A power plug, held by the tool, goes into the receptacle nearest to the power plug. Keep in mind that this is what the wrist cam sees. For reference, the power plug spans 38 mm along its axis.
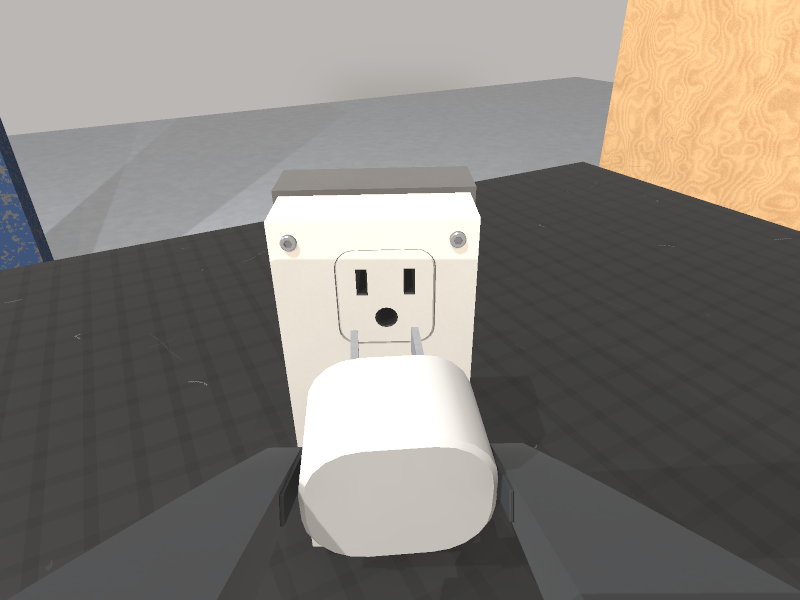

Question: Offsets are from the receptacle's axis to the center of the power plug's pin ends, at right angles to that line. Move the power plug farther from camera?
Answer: Yes
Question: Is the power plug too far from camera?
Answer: No
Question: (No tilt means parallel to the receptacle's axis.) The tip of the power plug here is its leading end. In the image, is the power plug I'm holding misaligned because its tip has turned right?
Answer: No
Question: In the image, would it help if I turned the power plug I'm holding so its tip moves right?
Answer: Yes
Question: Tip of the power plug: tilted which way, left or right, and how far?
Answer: 4° to the left
